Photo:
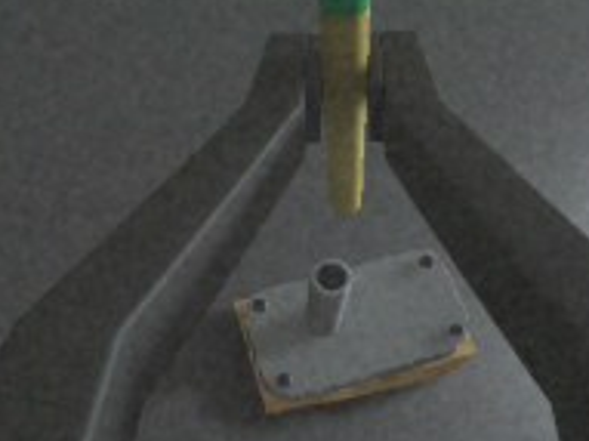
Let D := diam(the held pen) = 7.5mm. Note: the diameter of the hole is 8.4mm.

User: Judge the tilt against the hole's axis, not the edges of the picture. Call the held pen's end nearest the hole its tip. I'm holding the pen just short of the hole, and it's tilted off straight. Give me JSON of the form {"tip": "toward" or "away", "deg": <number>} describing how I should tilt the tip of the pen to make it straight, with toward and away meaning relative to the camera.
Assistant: {"tip": "toward", "deg": 11}

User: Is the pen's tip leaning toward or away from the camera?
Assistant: It's leaning away from the camera.

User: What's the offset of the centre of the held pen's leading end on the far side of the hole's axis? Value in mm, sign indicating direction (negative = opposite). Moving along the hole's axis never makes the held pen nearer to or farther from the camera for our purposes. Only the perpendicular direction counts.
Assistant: +6.8

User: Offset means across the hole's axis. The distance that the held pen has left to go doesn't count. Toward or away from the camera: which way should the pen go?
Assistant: Toward the camera

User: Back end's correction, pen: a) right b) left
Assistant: a

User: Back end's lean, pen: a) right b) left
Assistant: b
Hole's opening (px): (331, 276)
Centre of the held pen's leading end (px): (345, 216)
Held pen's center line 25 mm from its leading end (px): (344, 183)
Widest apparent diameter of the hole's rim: 32 px
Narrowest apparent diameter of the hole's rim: 28 px
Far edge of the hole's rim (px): (334, 263)
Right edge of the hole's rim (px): (347, 280)
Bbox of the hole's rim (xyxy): [315, 262, 347, 290]
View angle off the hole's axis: 24°
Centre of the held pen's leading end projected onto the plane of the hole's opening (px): (336, 255)
